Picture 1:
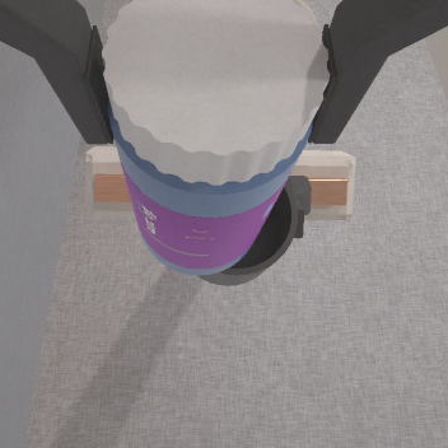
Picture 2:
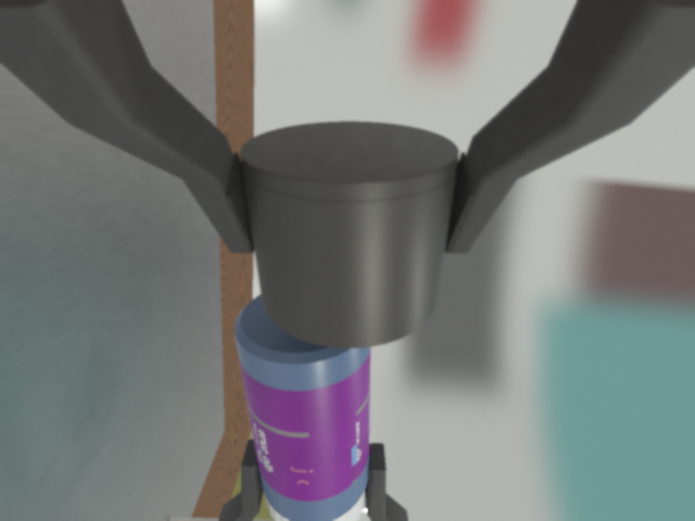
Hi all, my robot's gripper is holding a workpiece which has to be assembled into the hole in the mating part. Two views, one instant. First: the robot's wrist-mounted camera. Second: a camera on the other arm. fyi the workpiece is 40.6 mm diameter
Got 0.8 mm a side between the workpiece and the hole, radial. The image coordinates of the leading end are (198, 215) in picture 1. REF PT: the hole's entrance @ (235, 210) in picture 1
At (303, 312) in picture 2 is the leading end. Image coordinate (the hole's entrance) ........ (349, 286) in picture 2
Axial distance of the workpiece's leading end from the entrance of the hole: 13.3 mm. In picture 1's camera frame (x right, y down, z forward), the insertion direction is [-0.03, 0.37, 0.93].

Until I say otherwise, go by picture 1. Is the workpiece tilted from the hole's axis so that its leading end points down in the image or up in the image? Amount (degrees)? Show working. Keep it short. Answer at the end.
Leading end at (198, 215)
50 mm back along its center line: (206, 149)
If it were straight, that would be at (203, 164)
The difference has a component of 15.5 px up in the image
At about 3.9 px/mm, that's 15.5 / 3.9 = 4.0 mm
Its tail end leans asin(4.0 / 50) = 5° that way, so its leading end points down in the image
Answer: Down, 5 deg
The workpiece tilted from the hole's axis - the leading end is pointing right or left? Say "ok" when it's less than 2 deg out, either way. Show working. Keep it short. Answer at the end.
Leading end at (198, 215)
50 mm back along its center line: (206, 149)
If it were straight, that would be at (203, 164)
The difference has a component of 2.8 px right
At about 4.18 px/mm, that's 2.8 / 4.18 = 0.7 mm
Its tail end leans asin(0.7 / 50) = 1° that way, so its leading end points left
Answer: ok
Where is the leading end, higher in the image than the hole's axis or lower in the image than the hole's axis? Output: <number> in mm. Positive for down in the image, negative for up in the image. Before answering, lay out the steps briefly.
Leading end at (198, 215), hole at (235, 210)
Gap along the axis ≈ 13.3 mm
Pushed straight in, it lands at (197, 224)
Its miss has a component of 14.2 px down in the image
Scale that way ≈ 2.66 px/mm
Offset = 14.2 / 2.66 = 5.3 mm
Answer: 5.3
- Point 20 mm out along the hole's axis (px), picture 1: (241, 195)
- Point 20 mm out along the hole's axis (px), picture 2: (349, 341)
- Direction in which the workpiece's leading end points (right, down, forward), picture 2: [-0.01, -0.89, -0.46]
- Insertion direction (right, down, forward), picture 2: [0.00, -0.85, -0.52]
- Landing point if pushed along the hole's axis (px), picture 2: (300, 275)
